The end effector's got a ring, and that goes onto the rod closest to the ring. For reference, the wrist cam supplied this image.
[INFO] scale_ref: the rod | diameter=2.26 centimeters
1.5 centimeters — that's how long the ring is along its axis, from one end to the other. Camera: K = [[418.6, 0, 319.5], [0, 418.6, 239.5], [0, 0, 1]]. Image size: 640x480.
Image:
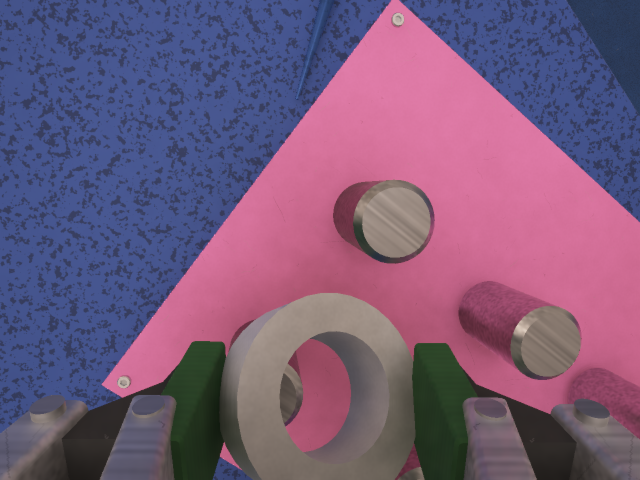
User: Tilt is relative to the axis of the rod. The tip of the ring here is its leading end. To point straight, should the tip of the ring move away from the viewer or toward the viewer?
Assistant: toward

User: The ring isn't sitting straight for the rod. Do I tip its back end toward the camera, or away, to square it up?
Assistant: Away

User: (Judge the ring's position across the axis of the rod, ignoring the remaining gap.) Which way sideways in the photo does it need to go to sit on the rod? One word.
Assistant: left

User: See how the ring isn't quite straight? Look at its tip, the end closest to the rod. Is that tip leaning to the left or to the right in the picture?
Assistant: Left

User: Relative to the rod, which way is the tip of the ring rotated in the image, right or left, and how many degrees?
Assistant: Left, 21 degrees

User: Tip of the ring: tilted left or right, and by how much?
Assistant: Left by 21°

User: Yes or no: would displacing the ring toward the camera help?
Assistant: No

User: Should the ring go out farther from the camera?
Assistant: Yes

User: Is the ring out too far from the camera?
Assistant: No
